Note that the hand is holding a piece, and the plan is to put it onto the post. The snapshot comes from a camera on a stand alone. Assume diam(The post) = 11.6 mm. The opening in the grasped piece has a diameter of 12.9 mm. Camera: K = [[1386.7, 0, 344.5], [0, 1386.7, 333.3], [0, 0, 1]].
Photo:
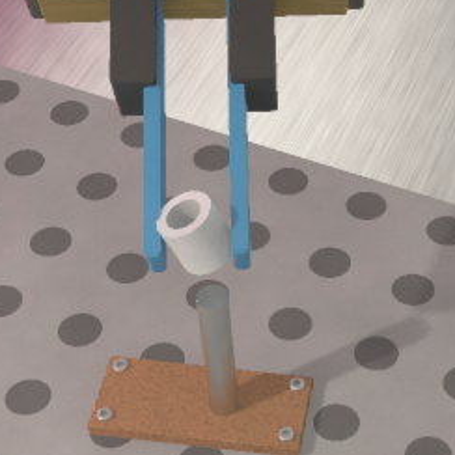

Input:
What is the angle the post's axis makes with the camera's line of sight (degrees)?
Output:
43 deg
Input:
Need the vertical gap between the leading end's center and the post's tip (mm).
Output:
23.3 mm
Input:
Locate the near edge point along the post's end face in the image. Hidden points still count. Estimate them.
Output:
(213, 308)
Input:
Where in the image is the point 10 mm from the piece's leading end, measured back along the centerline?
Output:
(196, 233)
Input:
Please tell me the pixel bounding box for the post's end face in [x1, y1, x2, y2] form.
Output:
[195, 285, 228, 309]
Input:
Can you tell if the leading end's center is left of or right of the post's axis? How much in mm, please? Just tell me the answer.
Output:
Right, 0.9 mm
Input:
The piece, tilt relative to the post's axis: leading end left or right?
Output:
Right
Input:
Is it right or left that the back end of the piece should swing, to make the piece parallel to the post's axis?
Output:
Right
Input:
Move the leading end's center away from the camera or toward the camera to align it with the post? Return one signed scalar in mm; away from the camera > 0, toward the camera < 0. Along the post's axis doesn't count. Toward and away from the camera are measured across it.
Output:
0.8
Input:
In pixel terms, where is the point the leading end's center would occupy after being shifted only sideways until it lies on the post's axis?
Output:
(207, 250)
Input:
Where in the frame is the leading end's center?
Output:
(209, 252)
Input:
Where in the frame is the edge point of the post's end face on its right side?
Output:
(228, 295)
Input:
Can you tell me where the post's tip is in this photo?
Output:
(212, 296)
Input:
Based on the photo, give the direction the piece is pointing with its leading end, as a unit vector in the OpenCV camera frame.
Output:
[0.37, 0.59, 0.72]
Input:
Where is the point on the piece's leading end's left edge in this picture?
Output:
(183, 262)
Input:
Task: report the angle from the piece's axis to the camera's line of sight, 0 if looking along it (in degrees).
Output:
50 deg
